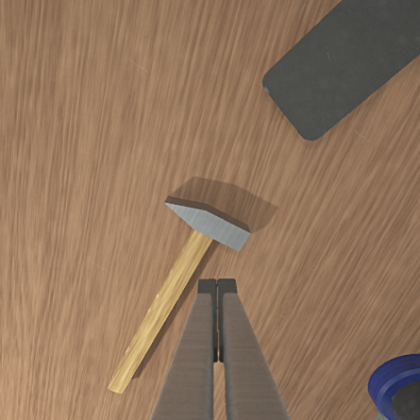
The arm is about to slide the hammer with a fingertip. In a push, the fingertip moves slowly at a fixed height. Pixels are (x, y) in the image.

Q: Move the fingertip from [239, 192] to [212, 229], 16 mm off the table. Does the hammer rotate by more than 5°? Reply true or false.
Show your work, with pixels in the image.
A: In the image, it goes mostly down.
The center of mass is at [202, 239].
The push's line passes through the center of mass.
Pushing down, through the center of mass, slides it with almost no turn.
Answer: false
